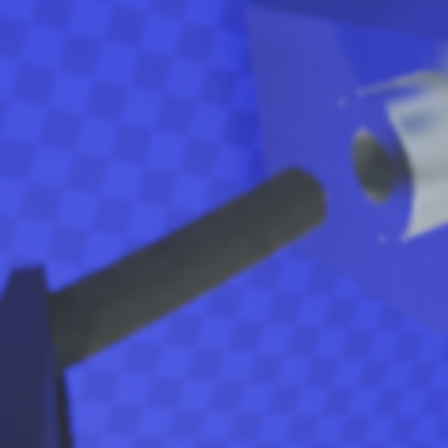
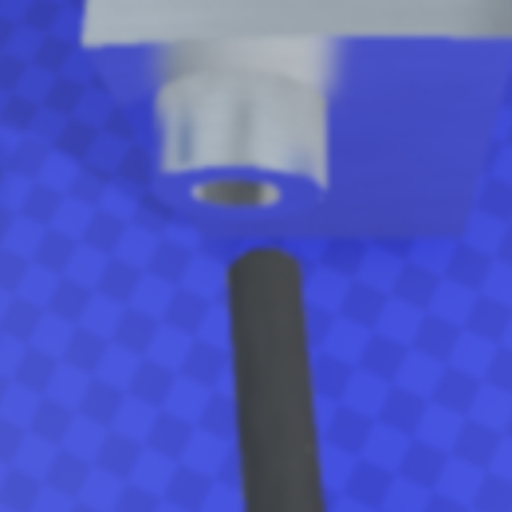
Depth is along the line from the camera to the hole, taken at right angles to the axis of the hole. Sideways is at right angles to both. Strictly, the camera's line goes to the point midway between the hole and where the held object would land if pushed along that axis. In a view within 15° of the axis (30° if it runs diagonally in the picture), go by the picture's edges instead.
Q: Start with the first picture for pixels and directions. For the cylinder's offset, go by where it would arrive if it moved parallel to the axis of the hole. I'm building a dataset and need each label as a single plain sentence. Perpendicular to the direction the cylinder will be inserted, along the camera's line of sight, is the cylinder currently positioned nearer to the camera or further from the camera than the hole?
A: It is positioned further from the camera.
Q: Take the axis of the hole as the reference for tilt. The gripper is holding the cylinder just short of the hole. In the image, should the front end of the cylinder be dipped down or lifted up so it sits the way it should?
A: down
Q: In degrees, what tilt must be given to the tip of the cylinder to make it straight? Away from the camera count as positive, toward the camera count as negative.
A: -9°
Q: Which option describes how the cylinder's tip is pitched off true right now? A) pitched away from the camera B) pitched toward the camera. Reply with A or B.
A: A
